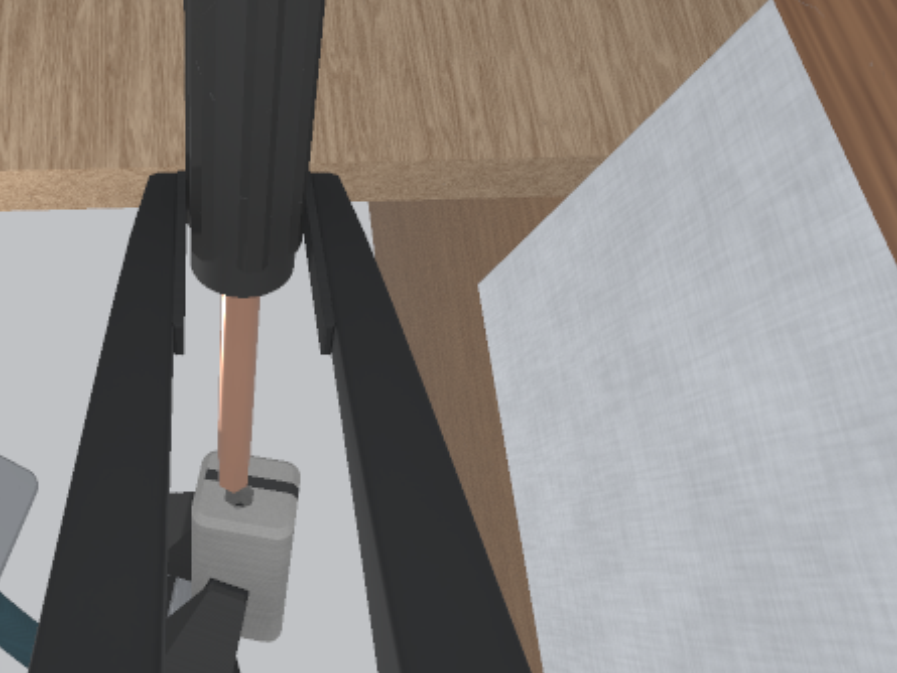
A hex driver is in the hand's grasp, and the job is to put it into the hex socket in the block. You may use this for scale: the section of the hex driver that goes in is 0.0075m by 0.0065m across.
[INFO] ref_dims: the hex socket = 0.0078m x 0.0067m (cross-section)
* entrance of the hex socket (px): [239, 495]
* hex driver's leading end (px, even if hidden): [232, 480]
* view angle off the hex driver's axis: 34°
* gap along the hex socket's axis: 8.7 mm
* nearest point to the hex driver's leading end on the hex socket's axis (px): [240, 474]
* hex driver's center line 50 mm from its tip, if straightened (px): [239, 332]
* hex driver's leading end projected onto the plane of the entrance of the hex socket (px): [232, 501]
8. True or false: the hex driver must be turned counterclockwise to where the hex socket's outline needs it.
False
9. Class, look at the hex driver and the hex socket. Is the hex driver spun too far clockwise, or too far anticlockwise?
anticlockwise
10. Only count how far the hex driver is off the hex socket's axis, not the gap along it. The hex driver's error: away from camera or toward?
Toward the camera.
